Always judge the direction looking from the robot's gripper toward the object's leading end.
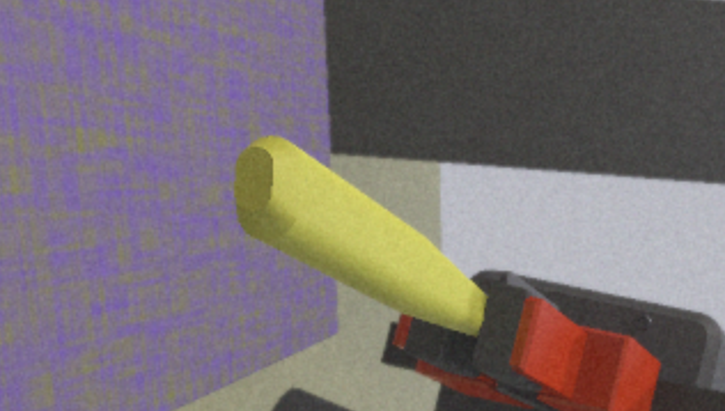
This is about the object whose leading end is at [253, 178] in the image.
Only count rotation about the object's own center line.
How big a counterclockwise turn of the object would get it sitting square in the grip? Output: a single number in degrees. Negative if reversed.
12
